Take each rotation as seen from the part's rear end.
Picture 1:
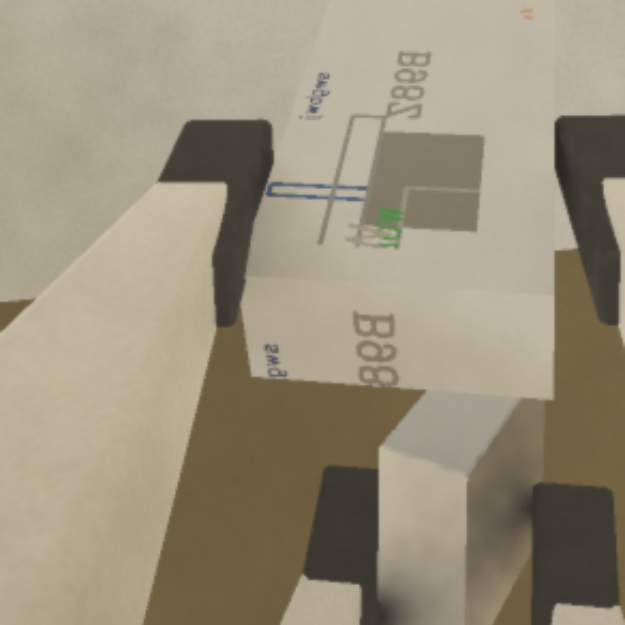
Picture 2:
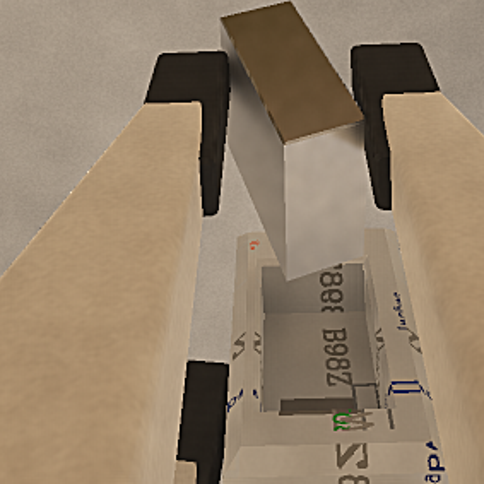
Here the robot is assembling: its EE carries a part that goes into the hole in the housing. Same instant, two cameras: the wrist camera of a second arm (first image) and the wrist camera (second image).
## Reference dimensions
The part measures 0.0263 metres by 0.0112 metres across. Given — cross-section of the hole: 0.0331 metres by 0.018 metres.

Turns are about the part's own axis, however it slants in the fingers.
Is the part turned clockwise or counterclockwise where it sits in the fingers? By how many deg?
19 deg counterclockwise
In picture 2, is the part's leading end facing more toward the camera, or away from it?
Away
